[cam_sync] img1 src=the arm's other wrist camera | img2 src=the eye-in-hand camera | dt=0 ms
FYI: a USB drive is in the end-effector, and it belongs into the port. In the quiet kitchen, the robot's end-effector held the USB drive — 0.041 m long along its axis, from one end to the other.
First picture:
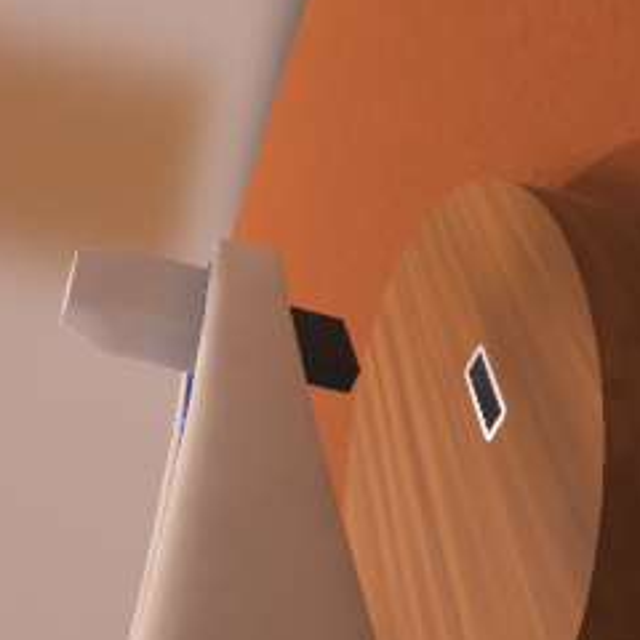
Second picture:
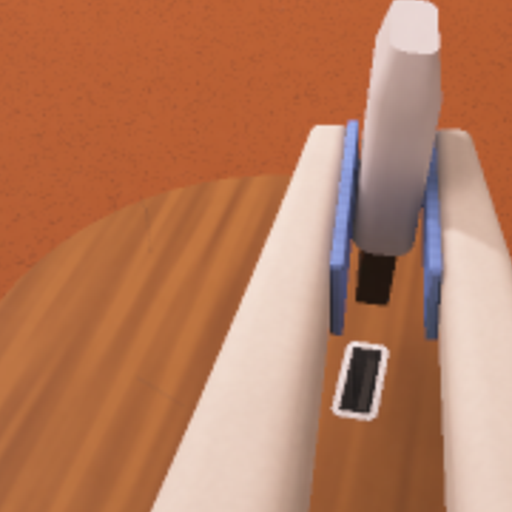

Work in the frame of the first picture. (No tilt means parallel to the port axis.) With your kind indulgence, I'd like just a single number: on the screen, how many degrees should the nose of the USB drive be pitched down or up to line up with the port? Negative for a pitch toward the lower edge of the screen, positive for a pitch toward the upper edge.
+3°
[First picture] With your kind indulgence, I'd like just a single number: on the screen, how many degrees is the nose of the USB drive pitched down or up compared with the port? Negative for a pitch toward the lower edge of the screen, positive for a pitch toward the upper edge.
-3°
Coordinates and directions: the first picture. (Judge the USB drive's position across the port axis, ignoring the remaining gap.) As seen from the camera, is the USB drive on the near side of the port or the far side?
near
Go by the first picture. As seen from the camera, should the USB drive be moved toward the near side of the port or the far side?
far
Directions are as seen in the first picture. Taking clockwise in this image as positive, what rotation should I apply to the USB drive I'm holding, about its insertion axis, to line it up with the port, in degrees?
+7°
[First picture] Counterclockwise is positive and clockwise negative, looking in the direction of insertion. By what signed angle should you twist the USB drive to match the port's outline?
-7°
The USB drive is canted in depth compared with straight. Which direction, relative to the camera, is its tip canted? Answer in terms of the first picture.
Away from the camera
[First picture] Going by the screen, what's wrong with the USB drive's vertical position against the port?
It's high
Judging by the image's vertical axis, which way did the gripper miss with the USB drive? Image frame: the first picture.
Up
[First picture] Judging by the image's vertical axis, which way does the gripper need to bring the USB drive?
Down
